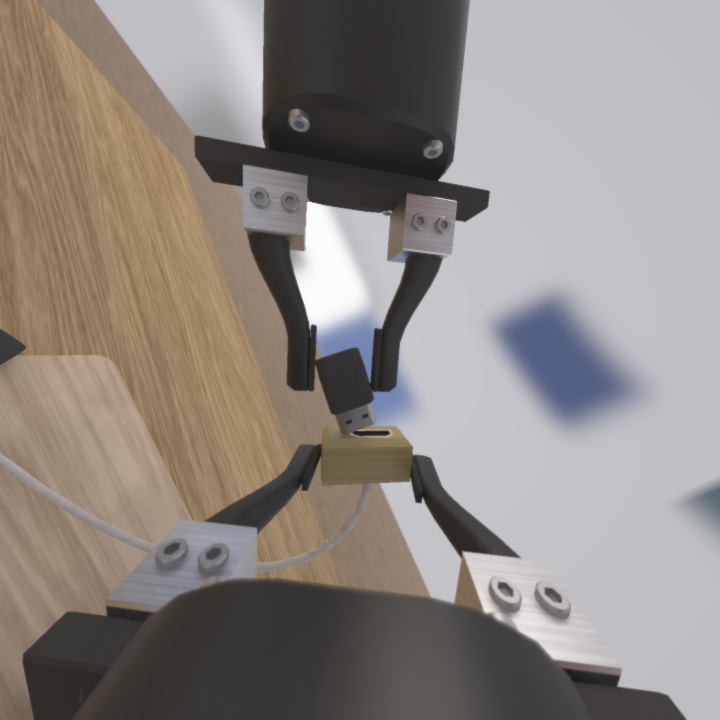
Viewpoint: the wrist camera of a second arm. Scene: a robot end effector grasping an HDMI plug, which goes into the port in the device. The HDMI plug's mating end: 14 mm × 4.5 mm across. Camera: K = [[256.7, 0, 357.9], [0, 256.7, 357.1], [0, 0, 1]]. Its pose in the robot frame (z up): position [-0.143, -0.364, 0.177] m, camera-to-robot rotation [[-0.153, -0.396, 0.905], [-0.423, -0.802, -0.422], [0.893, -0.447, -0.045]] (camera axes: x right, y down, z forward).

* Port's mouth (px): (371, 433)
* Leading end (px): (359, 427)
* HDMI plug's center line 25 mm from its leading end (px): (339, 363)
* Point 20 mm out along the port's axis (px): (375, 380)
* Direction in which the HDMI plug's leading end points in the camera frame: [0.28, 0.94, 0.19]
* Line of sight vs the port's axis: 66 degrees
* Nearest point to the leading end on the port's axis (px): (372, 427)
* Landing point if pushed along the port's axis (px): (358, 433)
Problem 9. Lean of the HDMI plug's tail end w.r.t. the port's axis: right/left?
Left
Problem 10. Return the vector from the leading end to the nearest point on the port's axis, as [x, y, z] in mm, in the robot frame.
[-0.1, -2.5, 4.2]
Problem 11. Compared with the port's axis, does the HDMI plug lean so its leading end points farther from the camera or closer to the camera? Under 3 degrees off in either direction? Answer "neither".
Farther
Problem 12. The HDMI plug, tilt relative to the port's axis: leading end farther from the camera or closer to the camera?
Farther
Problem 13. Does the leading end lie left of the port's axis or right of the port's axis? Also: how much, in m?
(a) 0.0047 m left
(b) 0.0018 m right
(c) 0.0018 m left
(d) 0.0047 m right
a
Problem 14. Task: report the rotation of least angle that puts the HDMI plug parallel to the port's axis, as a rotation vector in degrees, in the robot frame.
[19, -4, -3]
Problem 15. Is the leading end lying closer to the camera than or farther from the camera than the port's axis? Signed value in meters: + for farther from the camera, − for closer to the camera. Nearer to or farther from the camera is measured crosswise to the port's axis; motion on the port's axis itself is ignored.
-0.0010
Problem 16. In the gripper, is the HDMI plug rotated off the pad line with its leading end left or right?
Right
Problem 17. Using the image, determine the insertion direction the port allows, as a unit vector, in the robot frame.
[-0.27, -0.82, -0.50]
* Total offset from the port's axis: 0.0049 m
